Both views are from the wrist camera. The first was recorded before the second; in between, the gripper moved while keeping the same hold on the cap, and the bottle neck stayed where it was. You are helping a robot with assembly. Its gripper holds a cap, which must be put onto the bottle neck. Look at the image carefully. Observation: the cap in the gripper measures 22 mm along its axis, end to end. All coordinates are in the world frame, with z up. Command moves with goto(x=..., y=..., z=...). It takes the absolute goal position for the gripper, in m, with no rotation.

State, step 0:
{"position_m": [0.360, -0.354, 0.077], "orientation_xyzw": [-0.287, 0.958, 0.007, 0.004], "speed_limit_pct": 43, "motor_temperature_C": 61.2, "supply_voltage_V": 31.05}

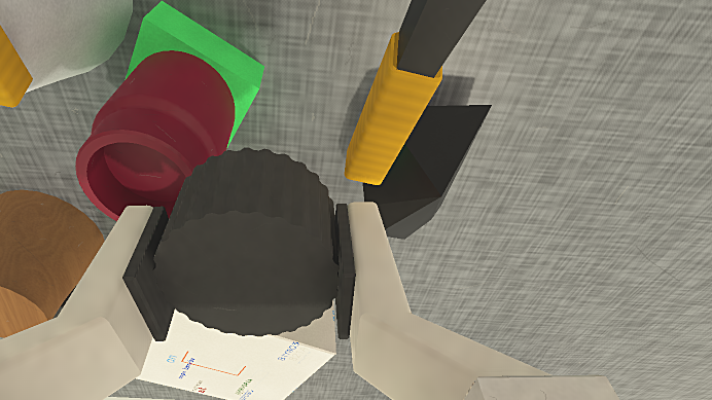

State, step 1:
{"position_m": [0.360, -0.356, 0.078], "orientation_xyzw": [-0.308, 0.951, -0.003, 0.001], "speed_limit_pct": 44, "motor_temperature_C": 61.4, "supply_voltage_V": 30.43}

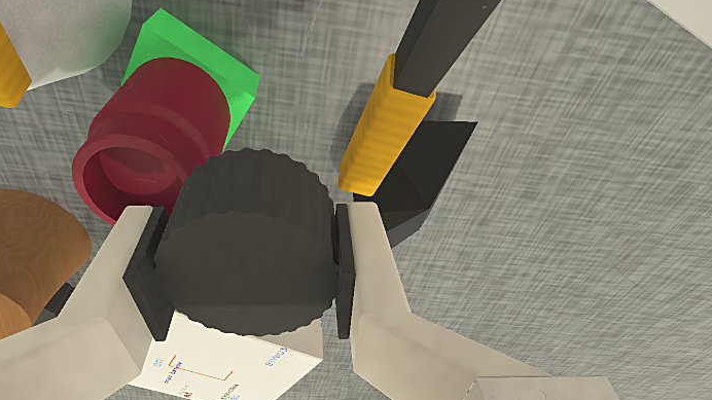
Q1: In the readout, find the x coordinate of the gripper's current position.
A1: 0.360 m
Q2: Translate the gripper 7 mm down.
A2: goto(x=0.360, y=-0.356, z=0.071)
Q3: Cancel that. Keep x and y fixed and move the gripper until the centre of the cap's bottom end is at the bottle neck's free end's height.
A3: goto(x=0.360, y=-0.356, z=0.067)
